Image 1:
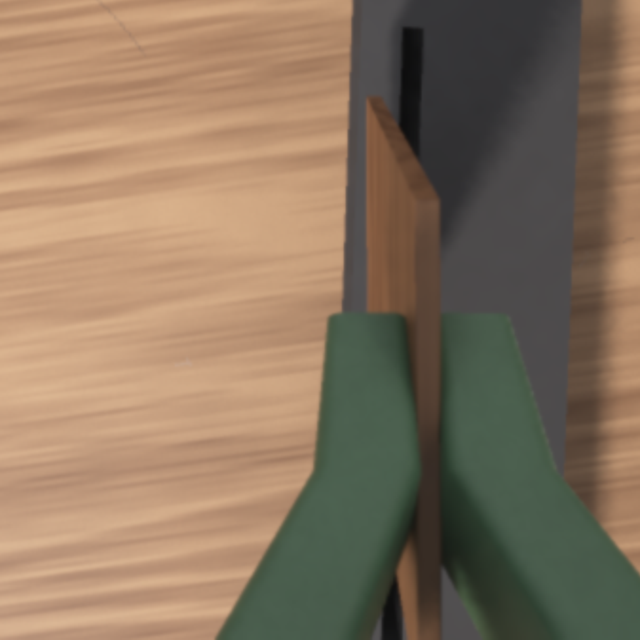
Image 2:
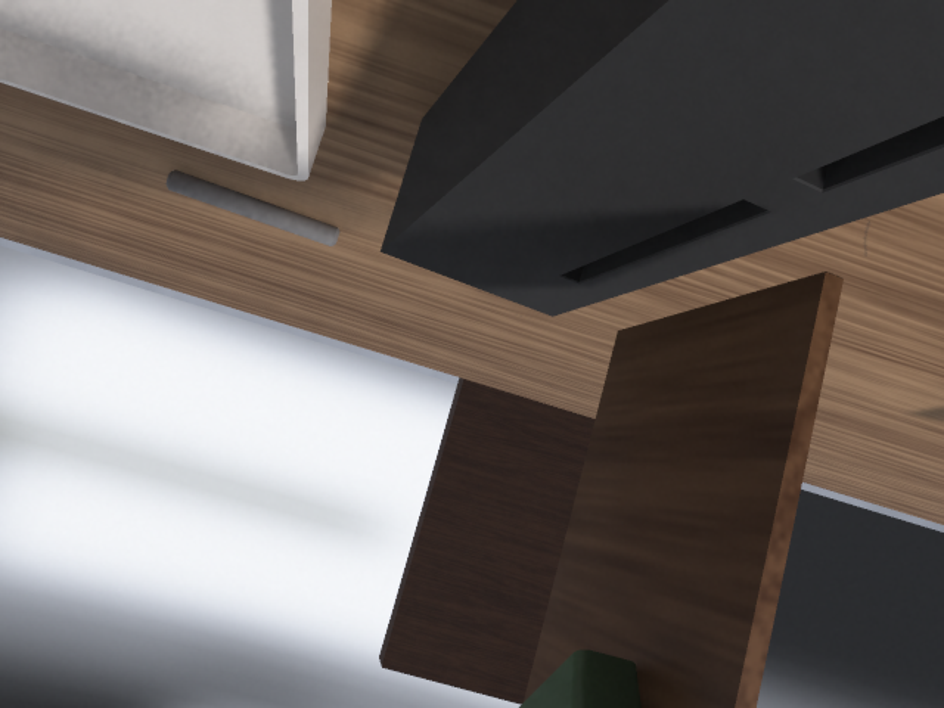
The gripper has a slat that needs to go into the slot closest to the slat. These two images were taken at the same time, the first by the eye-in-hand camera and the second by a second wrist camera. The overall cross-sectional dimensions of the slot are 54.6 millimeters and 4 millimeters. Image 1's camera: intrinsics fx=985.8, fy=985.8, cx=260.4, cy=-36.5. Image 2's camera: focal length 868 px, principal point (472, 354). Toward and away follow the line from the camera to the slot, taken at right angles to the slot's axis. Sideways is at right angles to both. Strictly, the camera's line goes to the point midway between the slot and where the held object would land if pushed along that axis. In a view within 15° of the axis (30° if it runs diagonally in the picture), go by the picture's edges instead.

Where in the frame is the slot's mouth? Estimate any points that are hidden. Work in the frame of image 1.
(408, 172)
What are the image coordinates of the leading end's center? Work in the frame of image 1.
(374, 243)
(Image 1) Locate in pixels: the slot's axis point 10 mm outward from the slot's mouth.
(414, 185)
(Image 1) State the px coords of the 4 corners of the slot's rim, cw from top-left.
(402, 27), (423, 28), (413, 317), (392, 316)
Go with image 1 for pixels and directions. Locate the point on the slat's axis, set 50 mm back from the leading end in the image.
(404, 360)
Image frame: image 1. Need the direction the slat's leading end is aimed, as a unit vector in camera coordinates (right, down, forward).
[0.04, -0.02, 1.00]
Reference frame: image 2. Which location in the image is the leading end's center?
(708, 308)
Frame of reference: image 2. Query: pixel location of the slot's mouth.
(645, 249)
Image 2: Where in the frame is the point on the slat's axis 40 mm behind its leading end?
(645, 579)
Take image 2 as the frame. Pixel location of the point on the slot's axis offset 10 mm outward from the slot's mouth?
(630, 308)
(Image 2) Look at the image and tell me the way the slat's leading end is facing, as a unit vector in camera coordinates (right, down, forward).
[0.27, -0.94, 0.19]
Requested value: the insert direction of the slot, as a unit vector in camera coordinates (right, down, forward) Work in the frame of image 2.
[0.27, -0.94, 0.19]
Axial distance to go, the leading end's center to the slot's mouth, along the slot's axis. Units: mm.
9.3 mm
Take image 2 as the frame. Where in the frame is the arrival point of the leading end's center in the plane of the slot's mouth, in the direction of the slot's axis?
(722, 250)
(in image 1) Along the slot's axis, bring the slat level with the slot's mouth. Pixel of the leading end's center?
(370, 229)
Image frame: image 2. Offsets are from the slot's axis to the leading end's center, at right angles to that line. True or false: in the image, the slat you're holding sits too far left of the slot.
False
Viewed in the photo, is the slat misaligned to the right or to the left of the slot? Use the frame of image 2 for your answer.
Right
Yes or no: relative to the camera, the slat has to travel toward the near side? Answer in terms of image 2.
No
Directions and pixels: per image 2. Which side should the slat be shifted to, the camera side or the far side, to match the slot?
The far side, 6.3 mm.
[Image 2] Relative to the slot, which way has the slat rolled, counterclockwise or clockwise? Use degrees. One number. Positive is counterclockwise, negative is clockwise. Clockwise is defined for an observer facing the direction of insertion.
2
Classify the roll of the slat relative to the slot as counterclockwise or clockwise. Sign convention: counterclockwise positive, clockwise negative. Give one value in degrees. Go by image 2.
2
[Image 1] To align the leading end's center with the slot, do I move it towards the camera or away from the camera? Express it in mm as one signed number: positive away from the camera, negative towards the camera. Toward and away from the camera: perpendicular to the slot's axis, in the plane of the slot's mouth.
-7.6
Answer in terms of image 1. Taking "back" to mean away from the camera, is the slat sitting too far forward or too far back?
too far back
